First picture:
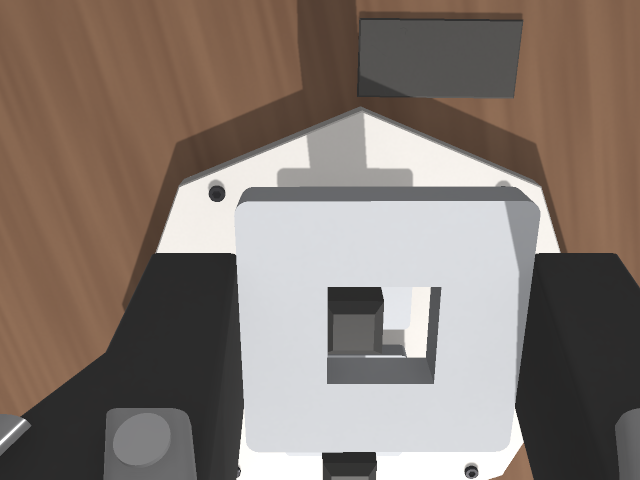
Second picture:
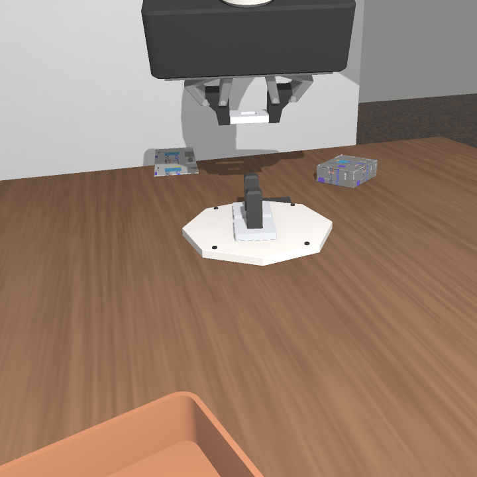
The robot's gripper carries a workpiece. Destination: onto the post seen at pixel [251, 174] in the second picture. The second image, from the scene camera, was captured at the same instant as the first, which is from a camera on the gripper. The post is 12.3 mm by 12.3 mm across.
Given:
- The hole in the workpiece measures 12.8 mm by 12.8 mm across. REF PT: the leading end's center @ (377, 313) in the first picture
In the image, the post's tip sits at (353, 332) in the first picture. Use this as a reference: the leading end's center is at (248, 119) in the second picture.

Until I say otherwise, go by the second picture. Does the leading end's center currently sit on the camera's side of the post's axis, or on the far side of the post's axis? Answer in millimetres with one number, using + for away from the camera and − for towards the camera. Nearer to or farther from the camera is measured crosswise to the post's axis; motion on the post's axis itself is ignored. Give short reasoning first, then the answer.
The second picture: leading end at (248, 119), post at (251, 174)
The first picture: leading end at (377, 313), post at (353, 332)
Let g be the gap along the axis, d the offset away from the second picture's camera, and s the offset to the right in the second picture
s ≈ -0.8 mm
In the second picture it looks 47.2 mm out along the axis: 0.96 g + 0.29 d = 47.2
In the first picture it looks -2.2 mm out along the axis: 0.5 g - 0.86 d + 0.13 s = -2.2
Solving: g = 41.2 mm, d = 26.4 mm
Answer: 26.4
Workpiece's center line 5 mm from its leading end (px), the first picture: (381, 332)
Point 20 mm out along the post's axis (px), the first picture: (359, 390)
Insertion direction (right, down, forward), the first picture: [0.00, -0.36, 0.93]
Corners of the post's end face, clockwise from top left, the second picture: (246, 173), (255, 172), (256, 175), (246, 175)
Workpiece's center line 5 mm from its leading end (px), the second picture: (248, 114)
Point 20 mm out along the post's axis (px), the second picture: (250, 151)
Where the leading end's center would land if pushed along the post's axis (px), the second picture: (249, 165)
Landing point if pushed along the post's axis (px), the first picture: (358, 209)
